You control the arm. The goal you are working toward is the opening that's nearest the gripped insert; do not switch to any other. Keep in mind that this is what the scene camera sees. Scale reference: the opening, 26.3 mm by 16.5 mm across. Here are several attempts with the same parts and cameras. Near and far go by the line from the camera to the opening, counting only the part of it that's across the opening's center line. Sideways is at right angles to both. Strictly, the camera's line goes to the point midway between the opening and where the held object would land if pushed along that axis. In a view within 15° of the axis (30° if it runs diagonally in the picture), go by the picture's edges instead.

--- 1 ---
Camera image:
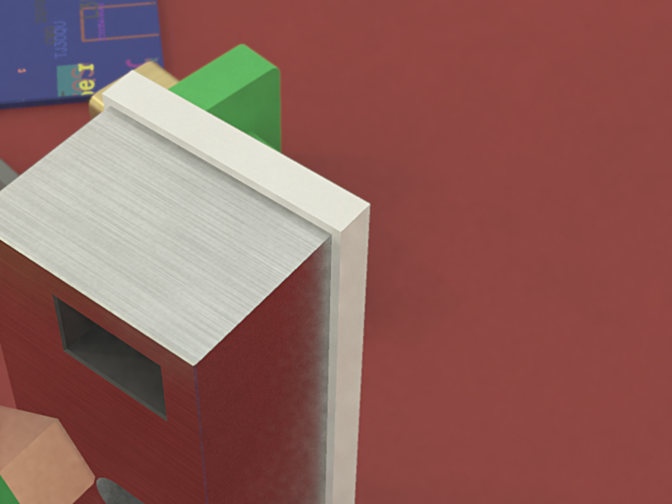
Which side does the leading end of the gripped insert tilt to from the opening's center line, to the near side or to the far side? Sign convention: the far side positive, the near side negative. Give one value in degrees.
0
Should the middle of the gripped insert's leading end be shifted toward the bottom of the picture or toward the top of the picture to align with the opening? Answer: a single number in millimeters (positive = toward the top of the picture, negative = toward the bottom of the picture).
2.7
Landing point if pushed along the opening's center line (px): [112, 374]

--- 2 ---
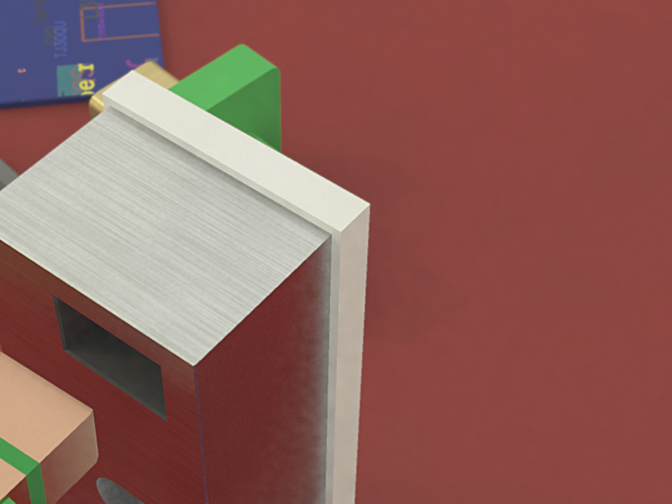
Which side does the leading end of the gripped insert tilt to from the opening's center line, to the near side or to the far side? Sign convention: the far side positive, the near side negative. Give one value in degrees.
4
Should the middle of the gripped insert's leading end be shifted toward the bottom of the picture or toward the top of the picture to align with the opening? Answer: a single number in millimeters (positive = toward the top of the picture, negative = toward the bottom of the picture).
-1.6
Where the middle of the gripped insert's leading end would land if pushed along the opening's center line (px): [99, 356]

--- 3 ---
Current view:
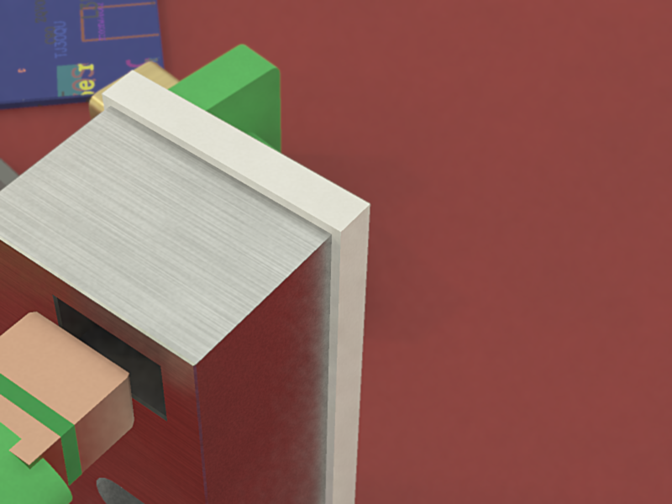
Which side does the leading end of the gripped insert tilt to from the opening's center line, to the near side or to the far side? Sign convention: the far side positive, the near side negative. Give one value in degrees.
2
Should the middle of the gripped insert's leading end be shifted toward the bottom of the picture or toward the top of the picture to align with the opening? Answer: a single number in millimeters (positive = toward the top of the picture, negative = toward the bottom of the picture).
-2.0
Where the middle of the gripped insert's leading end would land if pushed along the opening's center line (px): [107, 346]

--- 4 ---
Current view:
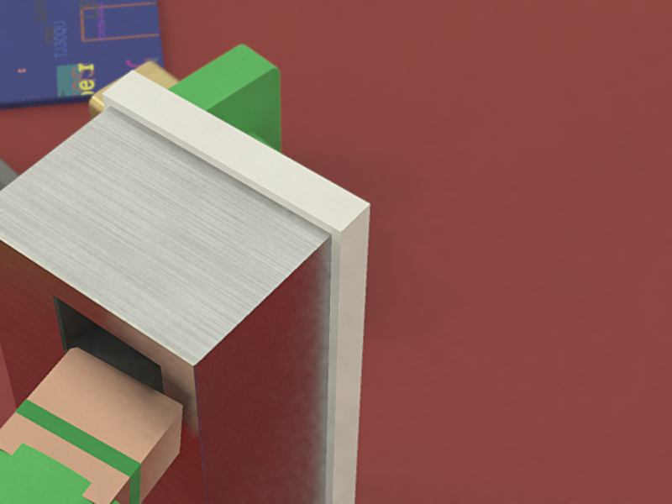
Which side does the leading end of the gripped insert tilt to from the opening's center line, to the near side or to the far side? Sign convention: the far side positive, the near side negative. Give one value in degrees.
5
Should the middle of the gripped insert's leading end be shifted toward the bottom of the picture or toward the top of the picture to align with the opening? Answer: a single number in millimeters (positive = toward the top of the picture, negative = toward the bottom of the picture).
7.8
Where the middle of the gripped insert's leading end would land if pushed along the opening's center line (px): [141, 385]

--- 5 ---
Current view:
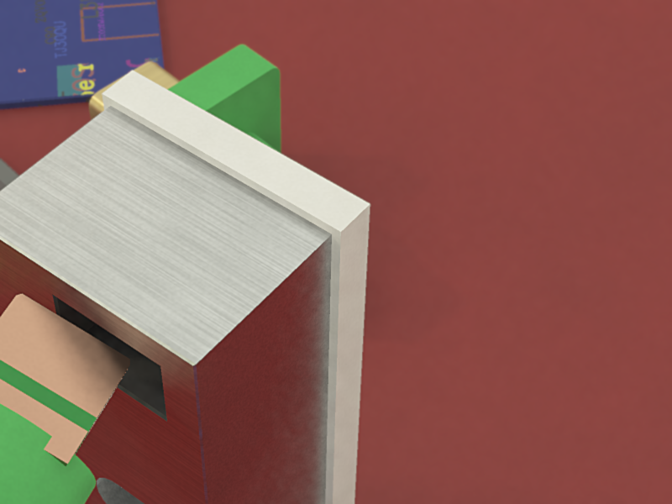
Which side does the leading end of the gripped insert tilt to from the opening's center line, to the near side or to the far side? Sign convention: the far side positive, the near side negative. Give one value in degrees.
11
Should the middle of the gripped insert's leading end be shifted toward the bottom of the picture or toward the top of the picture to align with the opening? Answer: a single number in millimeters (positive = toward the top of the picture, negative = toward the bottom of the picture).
-7.4
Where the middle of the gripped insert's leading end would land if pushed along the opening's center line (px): [81, 331]

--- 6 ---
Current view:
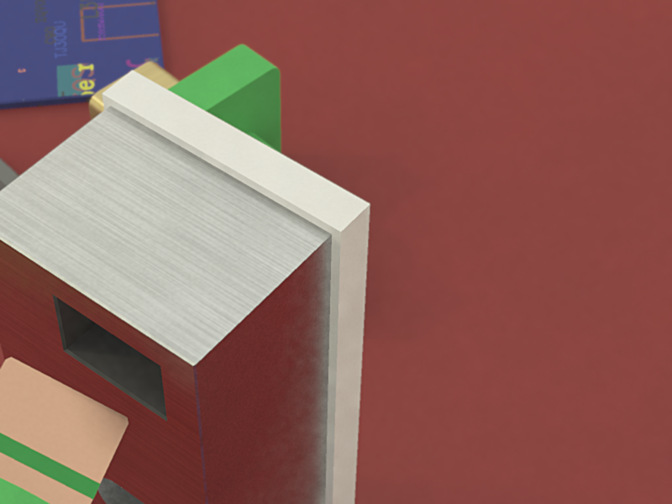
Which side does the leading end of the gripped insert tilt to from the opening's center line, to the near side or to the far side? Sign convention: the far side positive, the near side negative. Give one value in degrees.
12
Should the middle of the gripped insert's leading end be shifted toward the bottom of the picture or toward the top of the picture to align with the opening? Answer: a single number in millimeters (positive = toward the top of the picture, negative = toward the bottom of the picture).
0.0
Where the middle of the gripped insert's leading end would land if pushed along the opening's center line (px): [115, 352]

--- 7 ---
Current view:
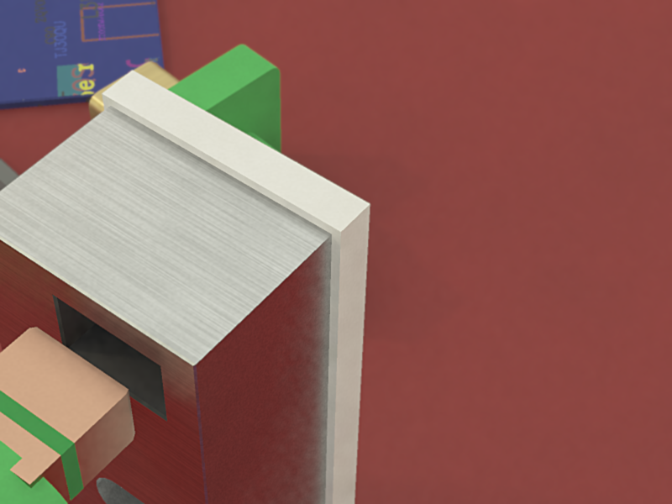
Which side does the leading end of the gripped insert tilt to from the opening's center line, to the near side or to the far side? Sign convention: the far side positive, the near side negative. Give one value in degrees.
0
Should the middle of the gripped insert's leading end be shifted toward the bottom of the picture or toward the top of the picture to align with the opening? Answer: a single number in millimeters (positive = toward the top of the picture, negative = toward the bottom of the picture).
0.0
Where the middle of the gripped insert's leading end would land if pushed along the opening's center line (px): [110, 358]
